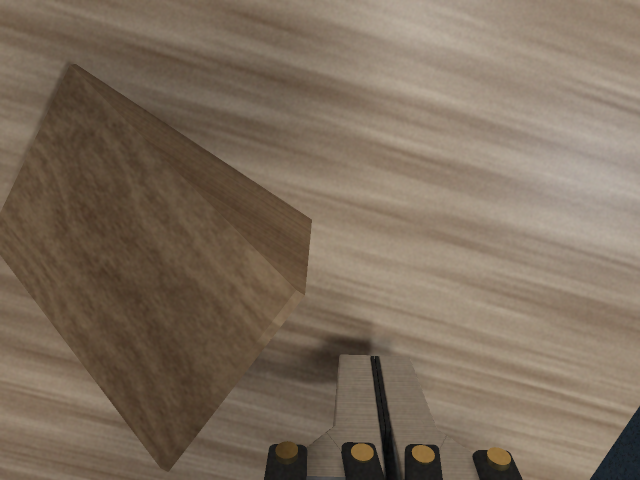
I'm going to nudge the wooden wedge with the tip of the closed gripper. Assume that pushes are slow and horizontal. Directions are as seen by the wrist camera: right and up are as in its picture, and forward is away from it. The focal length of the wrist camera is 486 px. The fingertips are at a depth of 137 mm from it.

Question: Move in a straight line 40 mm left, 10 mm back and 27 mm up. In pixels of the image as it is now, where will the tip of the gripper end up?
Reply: (223, 298)

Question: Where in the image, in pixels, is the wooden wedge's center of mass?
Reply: (167, 269)

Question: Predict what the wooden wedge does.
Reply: It slides along with almost no turn.
